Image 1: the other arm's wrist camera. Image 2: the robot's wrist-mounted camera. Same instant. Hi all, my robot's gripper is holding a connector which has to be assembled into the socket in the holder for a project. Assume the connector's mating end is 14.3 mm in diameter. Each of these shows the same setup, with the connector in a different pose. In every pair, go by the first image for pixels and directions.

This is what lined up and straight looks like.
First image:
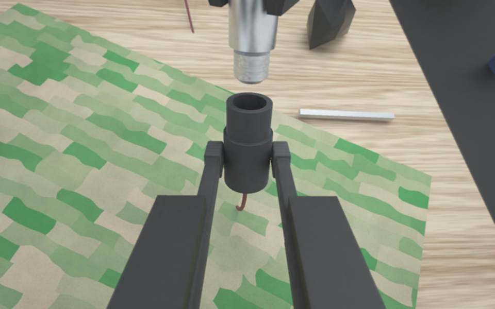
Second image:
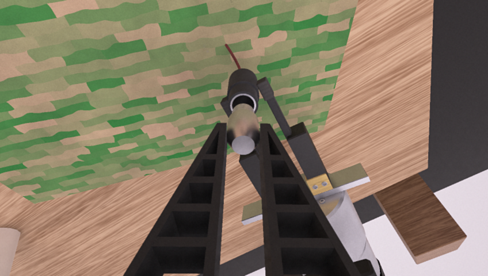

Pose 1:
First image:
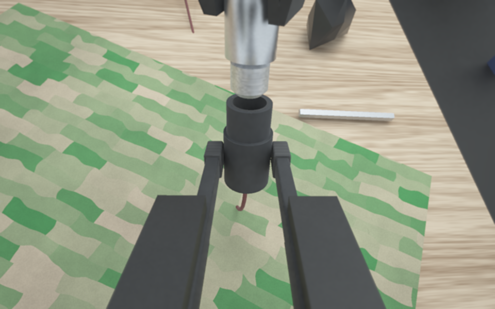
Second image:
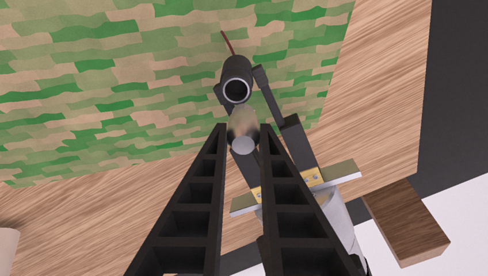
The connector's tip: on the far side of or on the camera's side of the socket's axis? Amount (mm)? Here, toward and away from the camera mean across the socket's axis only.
11.8 mm to the camera's side
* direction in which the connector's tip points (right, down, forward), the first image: [-0.04, 0.80, 0.60]

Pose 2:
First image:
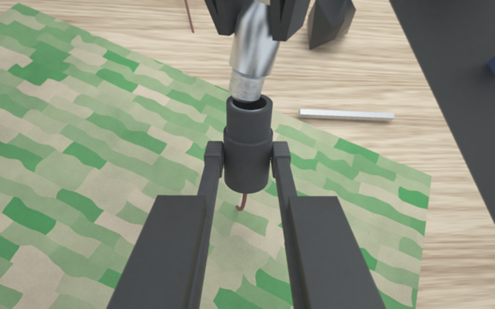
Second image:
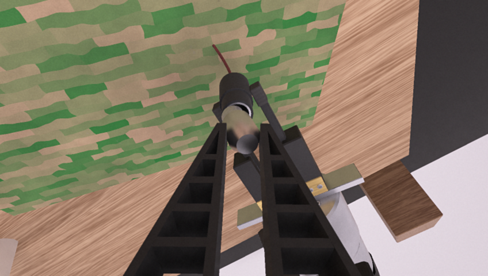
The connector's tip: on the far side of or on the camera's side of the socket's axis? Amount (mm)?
2.2 mm to the far side
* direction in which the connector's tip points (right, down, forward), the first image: [-0.23, 0.77, 0.59]

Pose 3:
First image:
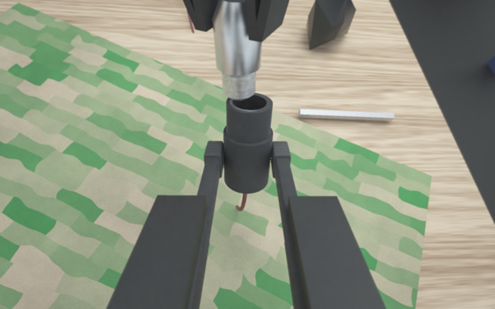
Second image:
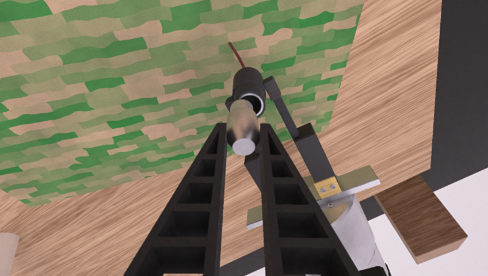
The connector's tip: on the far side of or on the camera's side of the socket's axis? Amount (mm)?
2.6 mm to the far side
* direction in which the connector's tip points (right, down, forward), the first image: [0.00, 0.72, 0.69]

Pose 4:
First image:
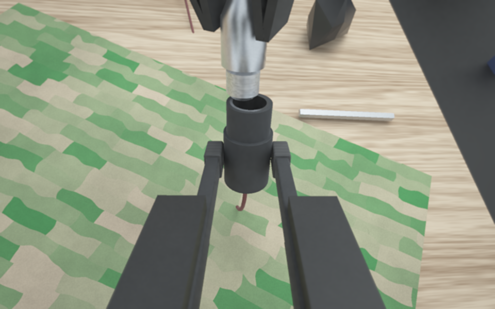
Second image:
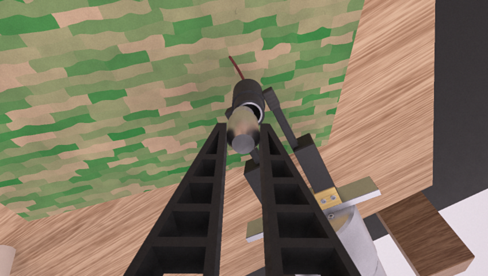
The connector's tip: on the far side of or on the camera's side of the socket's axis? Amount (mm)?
2.3 mm to the far side
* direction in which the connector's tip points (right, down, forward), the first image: [-0.04, 0.80, 0.60]
